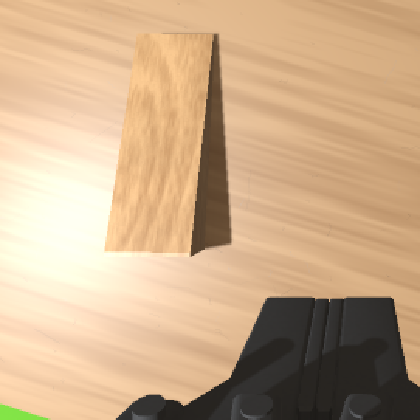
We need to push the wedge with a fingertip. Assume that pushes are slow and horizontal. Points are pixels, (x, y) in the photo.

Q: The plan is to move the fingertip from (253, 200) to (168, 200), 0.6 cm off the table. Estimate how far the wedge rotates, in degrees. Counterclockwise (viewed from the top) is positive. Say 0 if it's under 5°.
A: -30
